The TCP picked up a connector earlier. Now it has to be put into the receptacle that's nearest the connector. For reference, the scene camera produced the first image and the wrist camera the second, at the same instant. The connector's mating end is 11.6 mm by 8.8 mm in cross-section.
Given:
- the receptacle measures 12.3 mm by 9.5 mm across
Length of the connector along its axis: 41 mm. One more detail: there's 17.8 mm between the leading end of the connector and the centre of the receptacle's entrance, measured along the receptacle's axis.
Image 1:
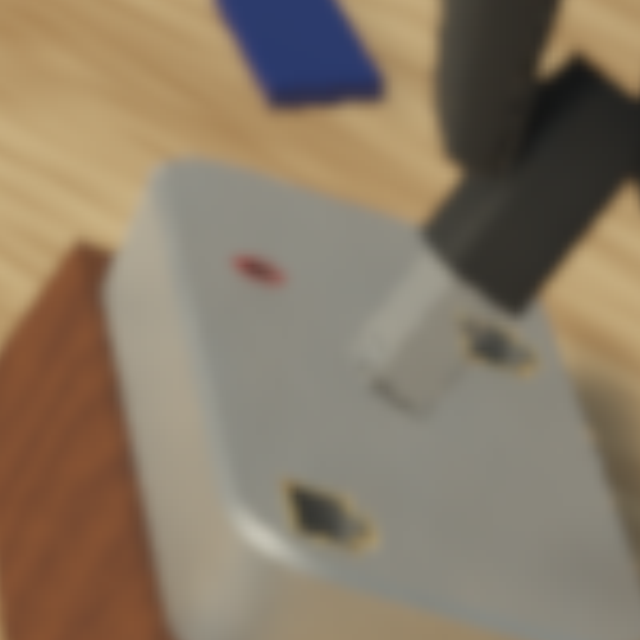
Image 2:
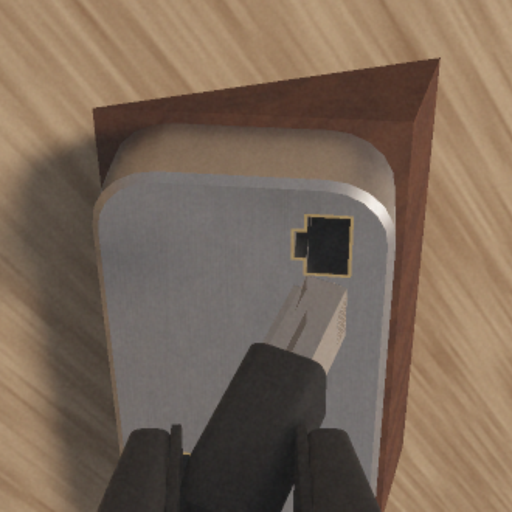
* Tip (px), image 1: [379, 386]
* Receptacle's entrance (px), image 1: [321, 515]
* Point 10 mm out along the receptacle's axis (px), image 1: [354, 438]
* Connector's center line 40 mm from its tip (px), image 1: [614, 92]
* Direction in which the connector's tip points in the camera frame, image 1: [-0.62, 0.75, 0.24]
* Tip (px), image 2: [326, 304]
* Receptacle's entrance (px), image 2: [327, 246]
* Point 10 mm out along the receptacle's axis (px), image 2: [325, 284]
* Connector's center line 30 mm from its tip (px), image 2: [246, 463]
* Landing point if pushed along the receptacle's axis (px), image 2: [331, 235]
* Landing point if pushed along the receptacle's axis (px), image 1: [319, 524]
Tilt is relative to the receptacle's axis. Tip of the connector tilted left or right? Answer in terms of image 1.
Left
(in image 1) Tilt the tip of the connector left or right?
Right
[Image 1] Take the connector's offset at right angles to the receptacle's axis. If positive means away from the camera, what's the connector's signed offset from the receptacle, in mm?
-2.5 mm
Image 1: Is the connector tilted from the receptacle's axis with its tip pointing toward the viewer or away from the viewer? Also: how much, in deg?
Toward, 14.4°
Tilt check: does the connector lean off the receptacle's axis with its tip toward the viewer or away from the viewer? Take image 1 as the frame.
Toward
